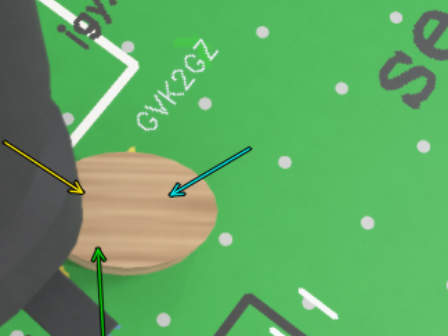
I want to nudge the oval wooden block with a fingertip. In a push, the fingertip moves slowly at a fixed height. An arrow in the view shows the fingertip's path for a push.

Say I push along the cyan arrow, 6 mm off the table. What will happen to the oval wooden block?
It slides along with almost no turn.
